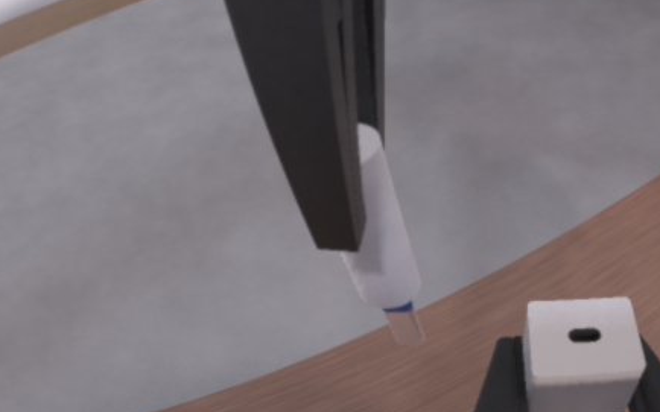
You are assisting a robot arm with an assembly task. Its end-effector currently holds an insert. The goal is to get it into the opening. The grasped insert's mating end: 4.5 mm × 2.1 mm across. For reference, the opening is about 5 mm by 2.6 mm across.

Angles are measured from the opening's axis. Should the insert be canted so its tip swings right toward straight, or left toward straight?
Left

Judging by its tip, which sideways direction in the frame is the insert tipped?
Right

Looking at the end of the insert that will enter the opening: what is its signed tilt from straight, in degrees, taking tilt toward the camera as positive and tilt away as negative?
-5°

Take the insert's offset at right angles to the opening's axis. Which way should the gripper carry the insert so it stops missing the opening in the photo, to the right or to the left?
It should carry it to the right.

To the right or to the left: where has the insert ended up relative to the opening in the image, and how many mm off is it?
To the left, 26.8 mm

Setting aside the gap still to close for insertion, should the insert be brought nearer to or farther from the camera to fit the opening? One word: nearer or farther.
farther

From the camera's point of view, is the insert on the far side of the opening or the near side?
The near side

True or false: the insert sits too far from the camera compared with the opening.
False
